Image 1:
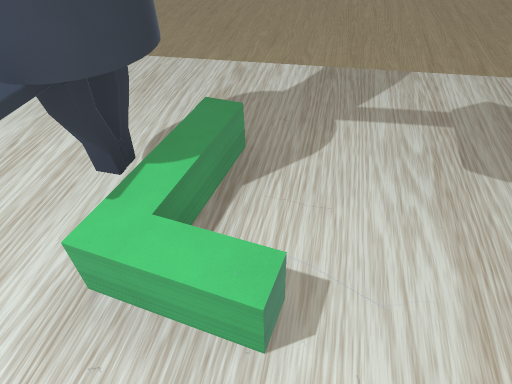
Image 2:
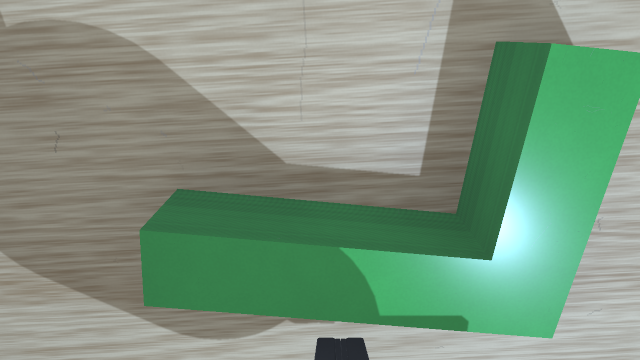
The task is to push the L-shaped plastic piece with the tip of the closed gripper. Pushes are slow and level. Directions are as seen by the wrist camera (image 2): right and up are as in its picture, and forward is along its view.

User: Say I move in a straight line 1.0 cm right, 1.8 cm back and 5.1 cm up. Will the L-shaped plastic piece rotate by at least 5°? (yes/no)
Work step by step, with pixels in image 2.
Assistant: The push goes from [340, 355] to [372, 227].
In image 2, it goes mostly up.
The center of mass is at [407, 226].
The push's line passes left of the center of mass.
Pushing up, left of the center of mass, turns it clockwise.
Answer: yes

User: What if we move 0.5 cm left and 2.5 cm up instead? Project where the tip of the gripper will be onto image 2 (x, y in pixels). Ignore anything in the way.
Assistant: [328, 291]
